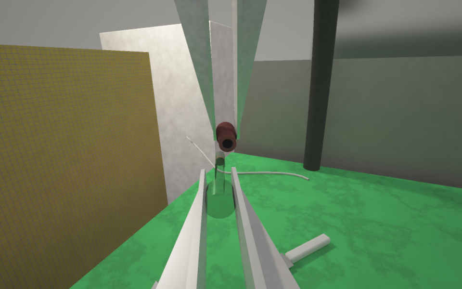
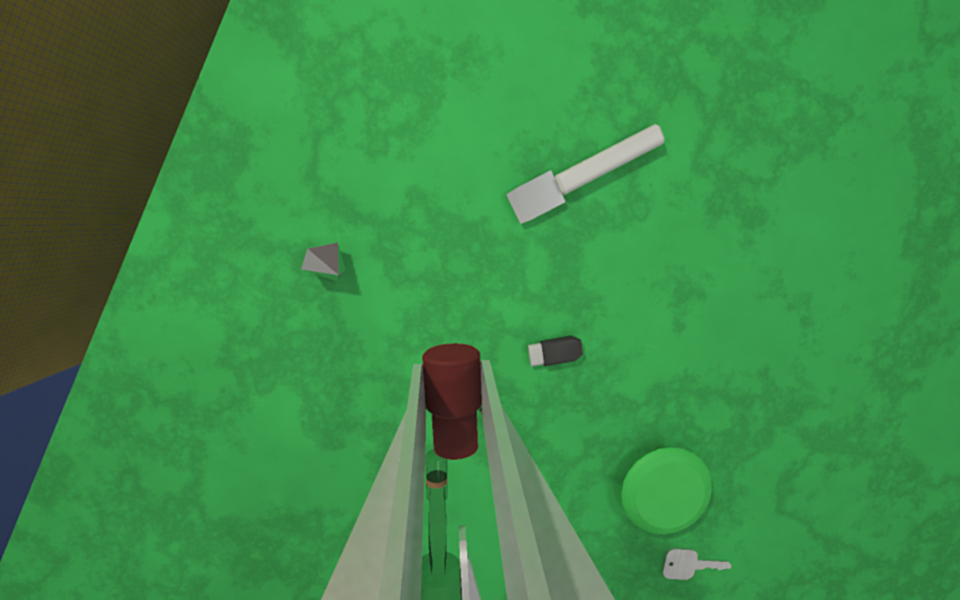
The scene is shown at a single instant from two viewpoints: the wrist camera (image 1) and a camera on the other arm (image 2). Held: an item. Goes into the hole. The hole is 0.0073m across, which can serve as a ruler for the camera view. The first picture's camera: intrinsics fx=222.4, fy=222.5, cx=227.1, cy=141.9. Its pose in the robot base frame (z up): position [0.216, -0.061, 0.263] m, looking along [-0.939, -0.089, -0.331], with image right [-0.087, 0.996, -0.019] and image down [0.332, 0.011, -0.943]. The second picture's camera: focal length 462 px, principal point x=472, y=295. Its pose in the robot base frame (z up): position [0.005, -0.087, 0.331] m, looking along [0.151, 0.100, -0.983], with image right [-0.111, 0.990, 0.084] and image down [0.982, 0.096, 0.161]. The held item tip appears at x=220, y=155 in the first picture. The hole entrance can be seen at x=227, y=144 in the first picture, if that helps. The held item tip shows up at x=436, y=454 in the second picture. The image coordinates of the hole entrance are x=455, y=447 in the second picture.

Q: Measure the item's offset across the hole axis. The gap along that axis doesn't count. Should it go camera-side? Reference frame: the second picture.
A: Yes.

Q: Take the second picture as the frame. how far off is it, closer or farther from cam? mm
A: farther, 5.8 mm

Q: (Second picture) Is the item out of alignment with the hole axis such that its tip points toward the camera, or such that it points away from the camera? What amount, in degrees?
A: Toward, 1°

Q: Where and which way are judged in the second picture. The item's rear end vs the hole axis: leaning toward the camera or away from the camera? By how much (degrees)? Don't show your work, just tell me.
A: Away, 1°

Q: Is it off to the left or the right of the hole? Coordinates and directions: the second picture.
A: left

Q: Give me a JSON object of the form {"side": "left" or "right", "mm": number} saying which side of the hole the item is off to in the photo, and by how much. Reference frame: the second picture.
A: {"side": "left", "mm": 5.8}

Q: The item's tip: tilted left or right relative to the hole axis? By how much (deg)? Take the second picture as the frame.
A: Right, 2°

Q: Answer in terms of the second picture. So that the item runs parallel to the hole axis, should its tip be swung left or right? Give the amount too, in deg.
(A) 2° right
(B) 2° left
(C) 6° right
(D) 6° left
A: B

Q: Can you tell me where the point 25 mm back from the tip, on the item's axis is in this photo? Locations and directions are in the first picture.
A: x=219, y=174

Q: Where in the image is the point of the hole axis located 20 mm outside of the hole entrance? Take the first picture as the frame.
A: x=229, y=156

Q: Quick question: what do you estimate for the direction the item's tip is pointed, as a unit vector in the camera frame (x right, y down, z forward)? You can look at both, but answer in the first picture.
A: [-0.03, -0.41, 0.91]

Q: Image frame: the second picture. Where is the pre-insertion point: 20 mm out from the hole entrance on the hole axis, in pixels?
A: x=459, y=508

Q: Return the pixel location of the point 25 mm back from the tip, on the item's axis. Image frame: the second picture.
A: x=437, y=525

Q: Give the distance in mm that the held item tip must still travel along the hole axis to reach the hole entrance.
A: 5.3 mm

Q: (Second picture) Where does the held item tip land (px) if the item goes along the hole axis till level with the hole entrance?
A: x=435, y=437

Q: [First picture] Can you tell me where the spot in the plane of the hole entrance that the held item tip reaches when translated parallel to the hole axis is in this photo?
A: x=219, y=151

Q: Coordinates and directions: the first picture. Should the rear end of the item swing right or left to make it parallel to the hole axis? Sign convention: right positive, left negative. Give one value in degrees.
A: 2

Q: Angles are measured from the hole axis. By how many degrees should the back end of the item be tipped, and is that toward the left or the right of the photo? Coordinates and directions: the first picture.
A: 2°, toward the right.

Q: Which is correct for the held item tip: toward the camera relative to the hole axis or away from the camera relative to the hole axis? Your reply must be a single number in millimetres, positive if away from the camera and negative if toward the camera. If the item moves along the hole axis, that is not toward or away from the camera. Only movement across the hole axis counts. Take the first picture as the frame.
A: 5.3
